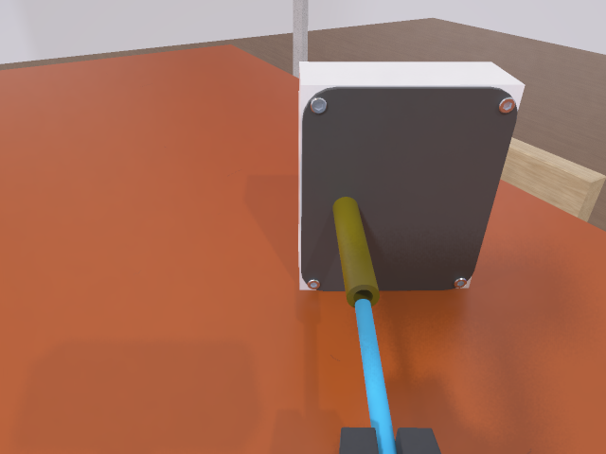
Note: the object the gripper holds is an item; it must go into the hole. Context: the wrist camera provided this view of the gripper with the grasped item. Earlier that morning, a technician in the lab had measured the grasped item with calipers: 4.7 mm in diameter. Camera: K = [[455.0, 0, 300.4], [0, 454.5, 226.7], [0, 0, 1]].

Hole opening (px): [363, 297]
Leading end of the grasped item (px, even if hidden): [362, 303]
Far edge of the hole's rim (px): [364, 304]
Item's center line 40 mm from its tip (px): [381, 426]
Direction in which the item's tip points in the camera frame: [0.00, -0.56, 0.83]
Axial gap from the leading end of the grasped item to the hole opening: 0.2 mm
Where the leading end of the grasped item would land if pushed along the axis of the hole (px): [362, 303]
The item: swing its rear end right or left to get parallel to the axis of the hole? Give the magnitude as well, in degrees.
Right, 1°
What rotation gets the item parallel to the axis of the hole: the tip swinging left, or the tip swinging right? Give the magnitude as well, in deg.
Left, 1°
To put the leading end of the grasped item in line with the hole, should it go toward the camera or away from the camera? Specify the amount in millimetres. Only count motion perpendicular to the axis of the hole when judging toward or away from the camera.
Toward, 2.3 mm
